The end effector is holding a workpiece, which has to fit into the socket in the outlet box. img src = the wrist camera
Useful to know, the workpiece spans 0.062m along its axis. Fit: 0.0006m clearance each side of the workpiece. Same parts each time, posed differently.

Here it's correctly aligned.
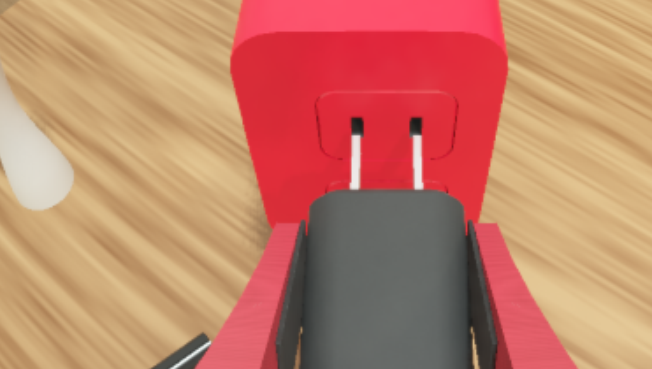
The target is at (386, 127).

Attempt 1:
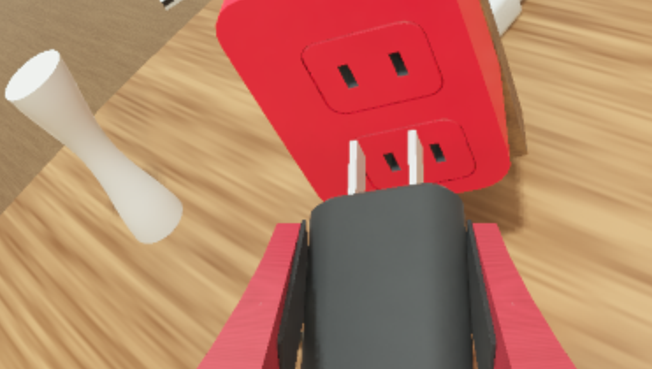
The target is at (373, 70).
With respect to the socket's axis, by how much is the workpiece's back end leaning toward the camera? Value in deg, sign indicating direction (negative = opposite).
-5.1

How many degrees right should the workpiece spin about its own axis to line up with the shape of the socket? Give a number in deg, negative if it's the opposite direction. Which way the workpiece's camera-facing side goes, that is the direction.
-3.3

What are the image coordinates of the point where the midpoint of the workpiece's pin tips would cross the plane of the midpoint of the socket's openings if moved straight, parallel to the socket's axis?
(389, 72)

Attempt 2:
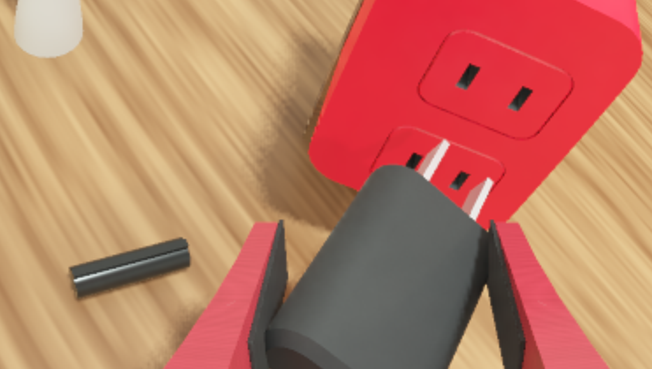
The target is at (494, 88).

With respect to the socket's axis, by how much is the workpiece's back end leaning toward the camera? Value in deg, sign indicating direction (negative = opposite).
7.1

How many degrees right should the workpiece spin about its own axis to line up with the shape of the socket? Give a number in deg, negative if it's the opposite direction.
-12.0

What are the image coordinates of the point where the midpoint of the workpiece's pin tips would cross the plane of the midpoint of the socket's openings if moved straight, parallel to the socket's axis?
(466, 125)

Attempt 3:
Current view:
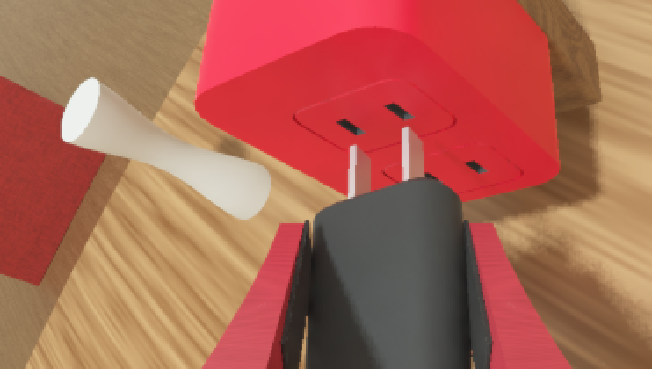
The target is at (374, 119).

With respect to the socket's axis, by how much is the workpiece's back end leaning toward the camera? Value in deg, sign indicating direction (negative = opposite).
10.9

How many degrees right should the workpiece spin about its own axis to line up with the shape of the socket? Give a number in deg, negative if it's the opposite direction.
-5.7

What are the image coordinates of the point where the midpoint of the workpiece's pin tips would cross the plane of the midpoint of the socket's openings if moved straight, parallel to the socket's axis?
(386, 128)

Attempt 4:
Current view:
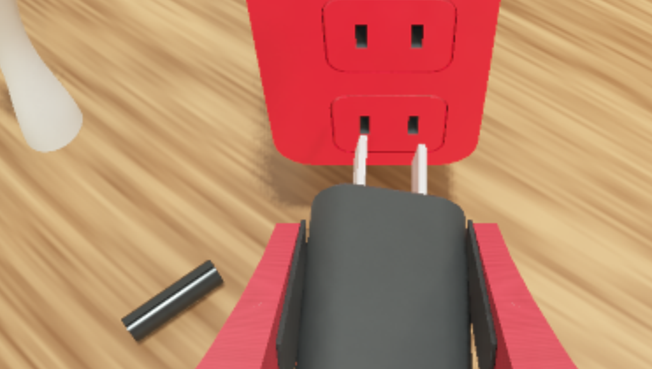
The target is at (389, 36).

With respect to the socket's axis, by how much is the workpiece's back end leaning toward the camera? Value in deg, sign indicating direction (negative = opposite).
4.2

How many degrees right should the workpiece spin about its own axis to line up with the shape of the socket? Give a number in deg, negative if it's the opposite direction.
-12.0

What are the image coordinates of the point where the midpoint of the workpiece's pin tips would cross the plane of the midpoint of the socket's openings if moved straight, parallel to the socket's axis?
(389, 63)
